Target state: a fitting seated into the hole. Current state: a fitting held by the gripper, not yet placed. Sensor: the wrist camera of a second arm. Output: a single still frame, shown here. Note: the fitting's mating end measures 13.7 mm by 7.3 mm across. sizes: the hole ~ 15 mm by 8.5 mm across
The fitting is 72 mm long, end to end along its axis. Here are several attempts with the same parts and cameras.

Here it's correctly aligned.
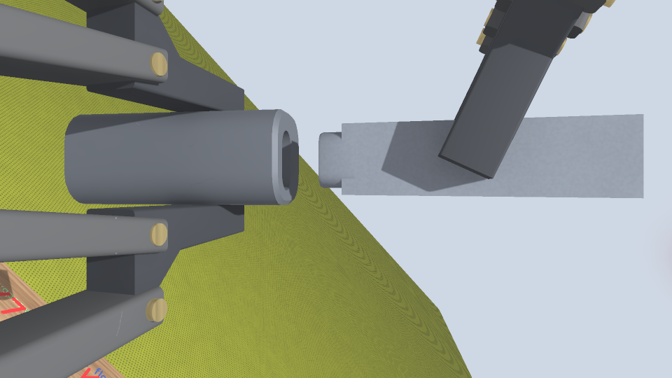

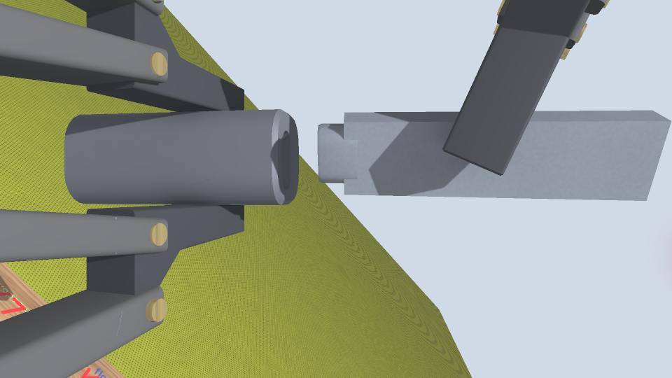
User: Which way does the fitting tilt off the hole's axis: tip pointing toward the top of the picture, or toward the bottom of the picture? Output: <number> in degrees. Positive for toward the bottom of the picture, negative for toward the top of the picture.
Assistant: -1.0
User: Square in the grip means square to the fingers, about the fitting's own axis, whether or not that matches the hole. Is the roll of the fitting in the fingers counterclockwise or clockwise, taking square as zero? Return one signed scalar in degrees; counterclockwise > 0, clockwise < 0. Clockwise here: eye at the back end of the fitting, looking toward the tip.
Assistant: 26.5
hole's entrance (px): (286, 160)
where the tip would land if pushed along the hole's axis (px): (273, 154)
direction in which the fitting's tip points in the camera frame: [-1.00, -0.01, 0.05]

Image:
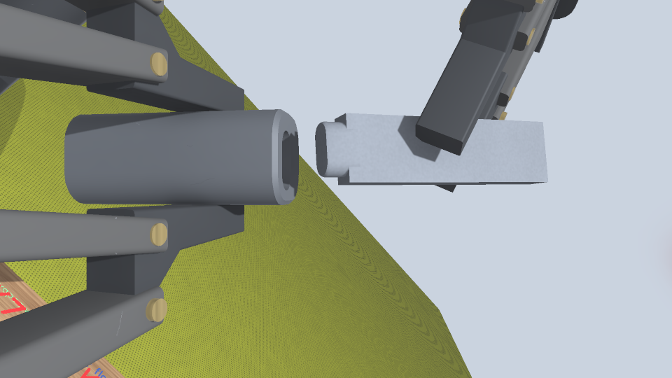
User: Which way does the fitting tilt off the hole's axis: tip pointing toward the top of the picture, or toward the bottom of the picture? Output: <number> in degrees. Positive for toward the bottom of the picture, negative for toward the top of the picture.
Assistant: -1.4
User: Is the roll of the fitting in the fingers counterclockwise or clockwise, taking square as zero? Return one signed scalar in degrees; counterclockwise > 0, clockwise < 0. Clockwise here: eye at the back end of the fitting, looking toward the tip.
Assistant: 22.3
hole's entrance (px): (286, 160)
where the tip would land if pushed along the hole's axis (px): (285, 149)
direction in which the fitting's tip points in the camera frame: [-0.91, 0.02, -0.42]

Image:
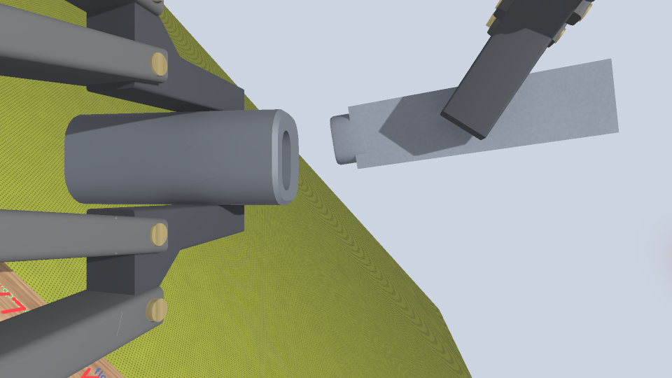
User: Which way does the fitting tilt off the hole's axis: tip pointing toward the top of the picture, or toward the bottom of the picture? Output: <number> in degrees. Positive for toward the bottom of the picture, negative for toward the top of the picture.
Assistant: 8.1
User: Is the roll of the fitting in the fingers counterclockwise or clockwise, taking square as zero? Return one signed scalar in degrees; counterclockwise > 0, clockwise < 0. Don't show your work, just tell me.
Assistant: 5.9
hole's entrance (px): (286, 160)
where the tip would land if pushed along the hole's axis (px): (301, 141)
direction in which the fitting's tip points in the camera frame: [-0.97, 0.14, 0.18]

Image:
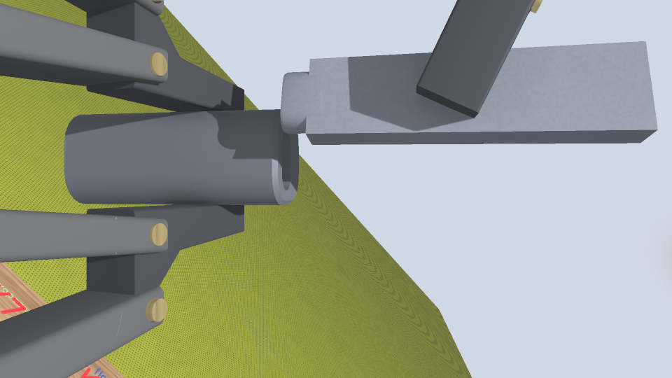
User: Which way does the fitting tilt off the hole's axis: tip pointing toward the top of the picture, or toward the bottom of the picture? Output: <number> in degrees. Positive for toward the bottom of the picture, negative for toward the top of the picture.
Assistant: 0.0
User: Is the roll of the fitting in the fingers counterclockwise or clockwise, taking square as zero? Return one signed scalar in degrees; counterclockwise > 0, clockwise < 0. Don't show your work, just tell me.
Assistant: -14.8
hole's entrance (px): (286, 160)
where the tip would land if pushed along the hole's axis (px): (268, 103)
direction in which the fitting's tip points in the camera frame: [-0.99, 0.00, 0.16]

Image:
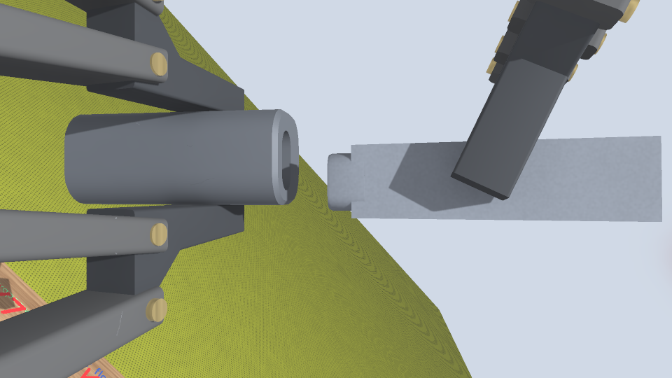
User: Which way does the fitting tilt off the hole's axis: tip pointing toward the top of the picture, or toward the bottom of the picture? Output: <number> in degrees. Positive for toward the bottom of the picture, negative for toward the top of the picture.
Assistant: 0.3
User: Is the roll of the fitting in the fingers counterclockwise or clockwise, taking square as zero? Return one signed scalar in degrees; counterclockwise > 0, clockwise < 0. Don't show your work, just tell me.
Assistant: 5.3
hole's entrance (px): (286, 160)
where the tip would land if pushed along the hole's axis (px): (283, 182)
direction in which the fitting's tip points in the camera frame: [-0.99, 0.01, 0.15]

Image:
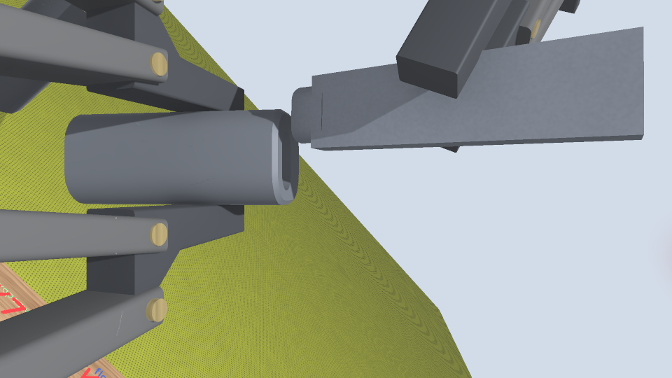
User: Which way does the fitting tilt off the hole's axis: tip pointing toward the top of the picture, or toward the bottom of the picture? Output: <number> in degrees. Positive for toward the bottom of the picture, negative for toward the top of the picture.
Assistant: 2.2
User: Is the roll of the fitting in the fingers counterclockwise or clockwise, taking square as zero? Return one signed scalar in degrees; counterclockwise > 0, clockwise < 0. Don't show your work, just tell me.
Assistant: 24.7
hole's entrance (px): (286, 160)
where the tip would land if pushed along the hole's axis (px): (285, 116)
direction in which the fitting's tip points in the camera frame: [-0.87, 0.00, 0.49]
